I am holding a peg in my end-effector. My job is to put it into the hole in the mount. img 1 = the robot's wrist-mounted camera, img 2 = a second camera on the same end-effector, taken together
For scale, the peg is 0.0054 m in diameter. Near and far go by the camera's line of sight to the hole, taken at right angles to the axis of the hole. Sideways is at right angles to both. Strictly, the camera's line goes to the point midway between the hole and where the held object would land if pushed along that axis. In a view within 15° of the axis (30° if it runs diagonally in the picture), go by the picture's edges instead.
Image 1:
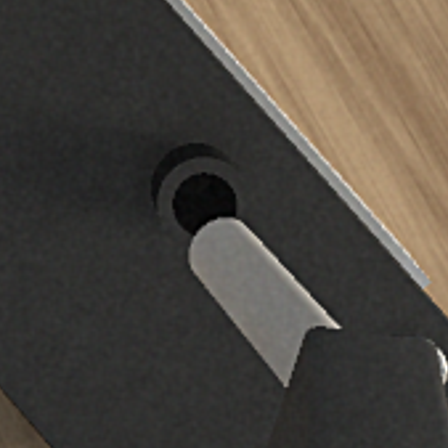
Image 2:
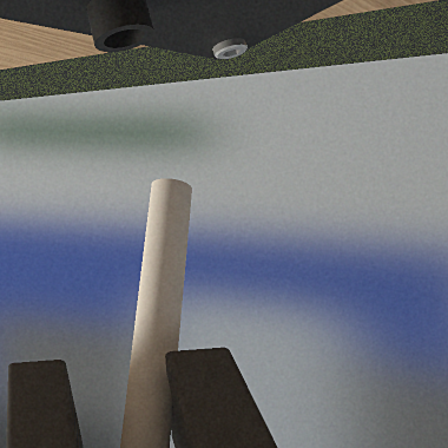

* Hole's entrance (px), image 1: (204, 205)
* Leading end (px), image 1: (221, 250)
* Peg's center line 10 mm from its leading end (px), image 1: (280, 318)
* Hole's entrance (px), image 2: (123, 38)
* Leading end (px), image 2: (171, 186)
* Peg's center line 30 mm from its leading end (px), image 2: (149, 403)
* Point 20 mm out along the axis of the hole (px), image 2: (153, 159)
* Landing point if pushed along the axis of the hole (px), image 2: (135, 42)
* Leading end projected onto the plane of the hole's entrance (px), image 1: (187, 180)
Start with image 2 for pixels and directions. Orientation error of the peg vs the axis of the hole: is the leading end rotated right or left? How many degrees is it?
Right, 17 degrees
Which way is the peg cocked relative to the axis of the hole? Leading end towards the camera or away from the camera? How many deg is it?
Away, 14 degrees
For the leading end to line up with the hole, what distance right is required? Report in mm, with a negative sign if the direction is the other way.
-2
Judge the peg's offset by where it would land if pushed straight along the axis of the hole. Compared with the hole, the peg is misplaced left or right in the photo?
Right
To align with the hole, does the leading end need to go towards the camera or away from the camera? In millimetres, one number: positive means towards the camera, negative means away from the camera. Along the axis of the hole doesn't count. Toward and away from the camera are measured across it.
2
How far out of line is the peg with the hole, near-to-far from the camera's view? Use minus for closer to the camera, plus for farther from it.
+2 mm
